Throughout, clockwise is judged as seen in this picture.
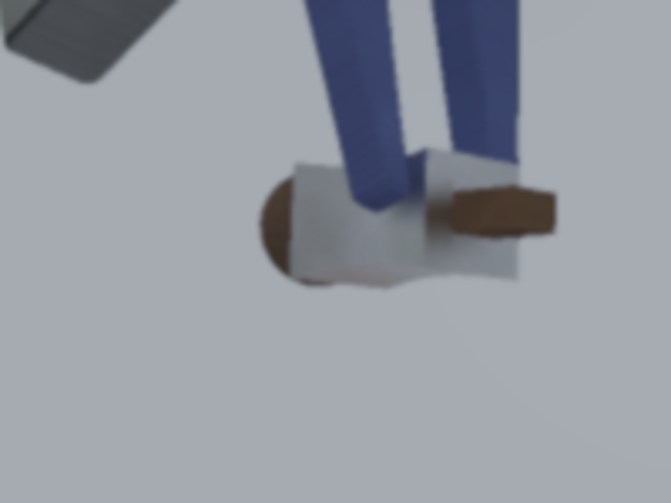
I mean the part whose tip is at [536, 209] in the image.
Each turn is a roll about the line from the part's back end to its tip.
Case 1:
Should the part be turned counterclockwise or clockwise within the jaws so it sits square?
Clockwise
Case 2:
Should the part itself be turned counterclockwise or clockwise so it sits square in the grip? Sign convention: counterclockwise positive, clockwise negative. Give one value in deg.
-12.1
